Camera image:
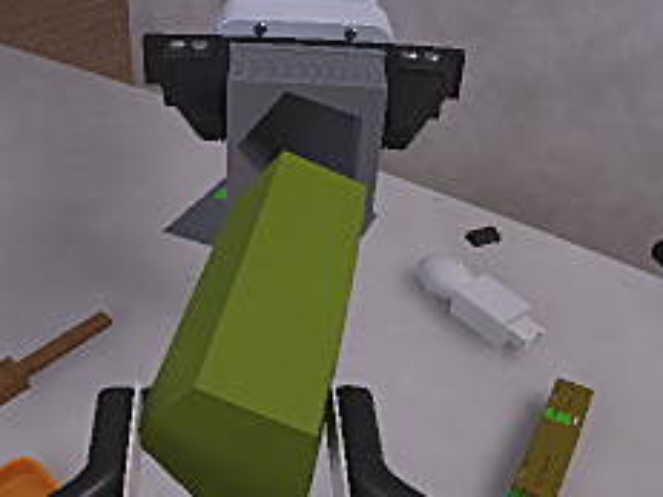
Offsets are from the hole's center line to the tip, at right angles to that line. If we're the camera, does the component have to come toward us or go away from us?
away from us
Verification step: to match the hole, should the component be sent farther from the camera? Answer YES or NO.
YES
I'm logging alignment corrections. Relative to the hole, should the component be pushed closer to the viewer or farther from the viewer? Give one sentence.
It should be pushed farther from the viewer.
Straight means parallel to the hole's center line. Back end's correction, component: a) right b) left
a
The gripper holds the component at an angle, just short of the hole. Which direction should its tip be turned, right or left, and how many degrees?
Left, 9 degrees
